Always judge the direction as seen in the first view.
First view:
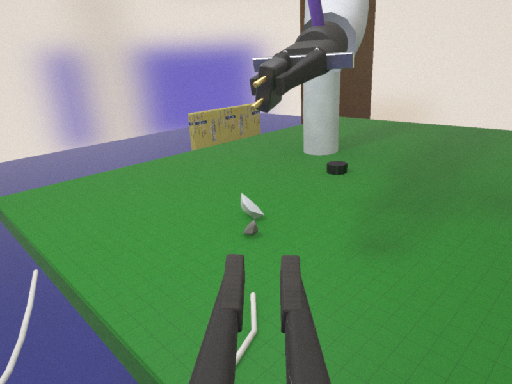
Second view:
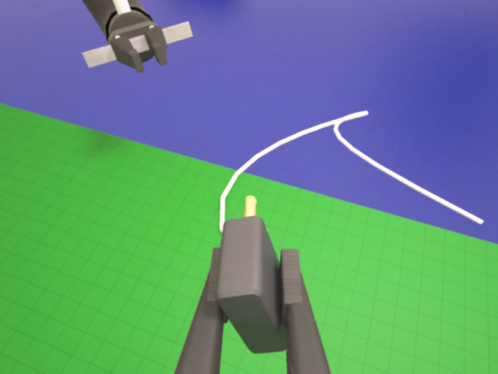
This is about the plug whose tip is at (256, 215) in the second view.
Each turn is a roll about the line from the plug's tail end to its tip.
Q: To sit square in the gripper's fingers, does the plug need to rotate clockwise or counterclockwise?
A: Counterclockwise

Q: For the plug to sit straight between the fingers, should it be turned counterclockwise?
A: Yes
